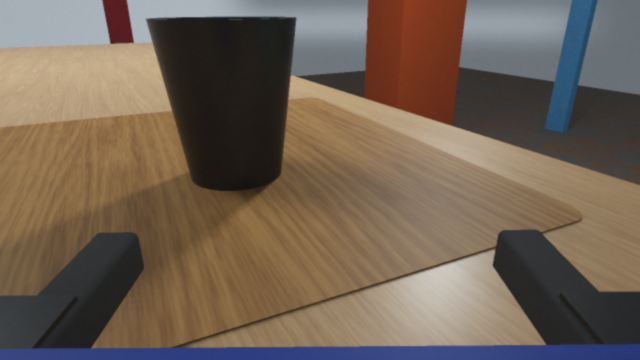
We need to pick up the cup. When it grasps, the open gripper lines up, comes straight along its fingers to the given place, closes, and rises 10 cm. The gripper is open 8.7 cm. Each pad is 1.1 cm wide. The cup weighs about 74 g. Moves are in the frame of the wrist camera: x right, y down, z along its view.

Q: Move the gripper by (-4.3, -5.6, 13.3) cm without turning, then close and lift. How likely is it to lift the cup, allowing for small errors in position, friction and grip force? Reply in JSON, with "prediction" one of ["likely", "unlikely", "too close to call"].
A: {"prediction": "unlikely"}

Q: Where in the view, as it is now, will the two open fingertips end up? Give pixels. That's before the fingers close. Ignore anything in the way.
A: (167, 111) and (319, 110)

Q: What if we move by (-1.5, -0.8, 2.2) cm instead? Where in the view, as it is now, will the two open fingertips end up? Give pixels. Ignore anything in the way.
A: (125, 209) and (412, 207)

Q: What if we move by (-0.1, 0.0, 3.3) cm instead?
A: (185, 231) and (448, 230)

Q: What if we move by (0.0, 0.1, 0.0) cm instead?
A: (144, 253) and (492, 250)

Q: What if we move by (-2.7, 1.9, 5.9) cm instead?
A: (138, 272) and (361, 271)
